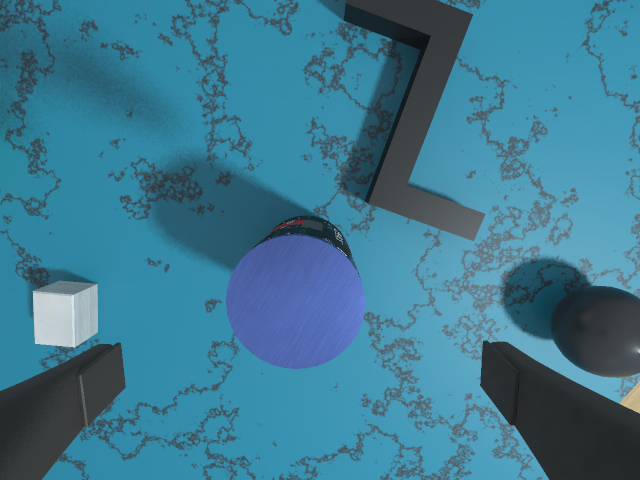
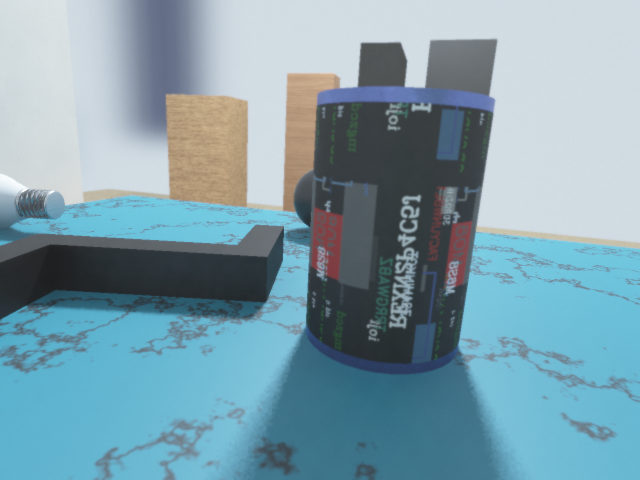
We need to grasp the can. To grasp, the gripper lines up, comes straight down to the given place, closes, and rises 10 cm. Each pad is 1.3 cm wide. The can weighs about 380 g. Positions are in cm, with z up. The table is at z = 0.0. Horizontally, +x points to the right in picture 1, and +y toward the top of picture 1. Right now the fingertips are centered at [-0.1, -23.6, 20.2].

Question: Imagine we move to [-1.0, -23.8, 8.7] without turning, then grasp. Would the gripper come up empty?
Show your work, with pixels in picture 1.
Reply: Open fingertips: [216, 272] and [382, 270]
Their height above the table: 8.7 cm
Way in: clear.
The fingers overlap it by 2.3 cm from their tips.
Width at the pads: 7.2 cm
Once gripped, the pads press on it about 10° from head-on.
Weight: about 380 g
Center of mass: [301, 277], 1.2 cm horizontally from the middle of where it's gripped
The pads can hold that.
Answer: No

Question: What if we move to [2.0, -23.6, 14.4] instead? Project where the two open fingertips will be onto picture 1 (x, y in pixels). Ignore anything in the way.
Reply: [243, 298] and [472, 297]

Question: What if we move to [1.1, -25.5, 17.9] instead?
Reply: [198, 384] and [482, 382]

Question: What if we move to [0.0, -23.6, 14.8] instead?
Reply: [195, 301] and [429, 299]
